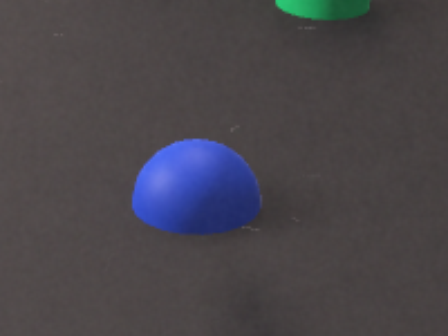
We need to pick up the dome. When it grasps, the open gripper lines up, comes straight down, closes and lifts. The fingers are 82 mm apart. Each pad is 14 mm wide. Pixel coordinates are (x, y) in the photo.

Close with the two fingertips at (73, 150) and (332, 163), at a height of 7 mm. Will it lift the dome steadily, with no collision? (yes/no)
no
